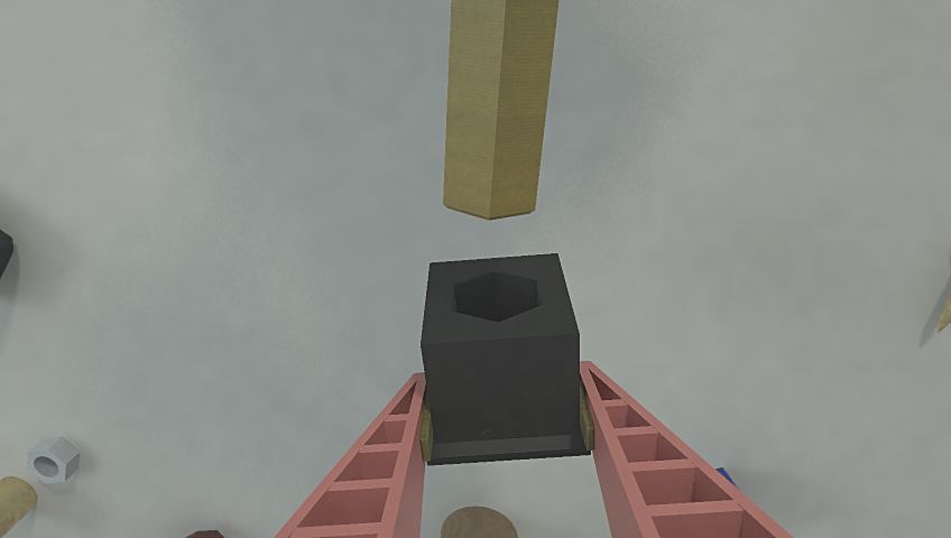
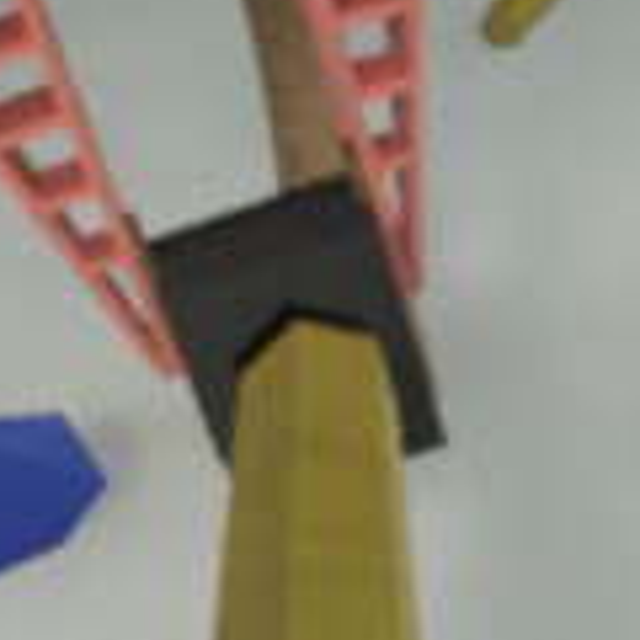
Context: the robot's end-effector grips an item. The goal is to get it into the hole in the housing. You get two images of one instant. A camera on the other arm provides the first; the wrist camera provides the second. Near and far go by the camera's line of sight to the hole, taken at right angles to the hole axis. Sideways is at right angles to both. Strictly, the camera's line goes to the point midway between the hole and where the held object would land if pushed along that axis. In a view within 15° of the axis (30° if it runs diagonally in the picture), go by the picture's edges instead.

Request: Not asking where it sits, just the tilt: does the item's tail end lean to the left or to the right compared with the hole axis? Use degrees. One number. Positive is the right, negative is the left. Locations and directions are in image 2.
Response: -8
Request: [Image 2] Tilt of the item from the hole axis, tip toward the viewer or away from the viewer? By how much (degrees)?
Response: 0°
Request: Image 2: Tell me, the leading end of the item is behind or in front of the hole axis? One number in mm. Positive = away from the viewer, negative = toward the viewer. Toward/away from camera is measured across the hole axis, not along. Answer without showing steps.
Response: -4.4
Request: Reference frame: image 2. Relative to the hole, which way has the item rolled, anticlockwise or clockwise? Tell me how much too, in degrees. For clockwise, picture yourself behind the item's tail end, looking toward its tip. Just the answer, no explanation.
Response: 2° clockwise
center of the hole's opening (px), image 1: (496,294)
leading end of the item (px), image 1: (488,202)
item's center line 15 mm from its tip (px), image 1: (496,95)
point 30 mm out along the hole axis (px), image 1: (482,108)
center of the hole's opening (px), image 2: (309,374)
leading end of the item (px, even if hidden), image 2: (319,389)
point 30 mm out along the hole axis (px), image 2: (352,479)
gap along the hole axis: 17.8 mm
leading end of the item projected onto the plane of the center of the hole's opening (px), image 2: (296,335)
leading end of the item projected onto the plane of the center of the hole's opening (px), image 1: (496,308)
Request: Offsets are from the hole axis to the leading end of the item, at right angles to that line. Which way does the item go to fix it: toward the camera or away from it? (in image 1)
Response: Away from the camera, 4.4 mm.
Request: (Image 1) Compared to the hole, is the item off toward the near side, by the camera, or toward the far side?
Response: Toward the near side, 4.4 mm.
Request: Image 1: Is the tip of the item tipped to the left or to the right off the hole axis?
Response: left
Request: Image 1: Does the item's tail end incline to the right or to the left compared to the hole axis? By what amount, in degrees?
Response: 8° right
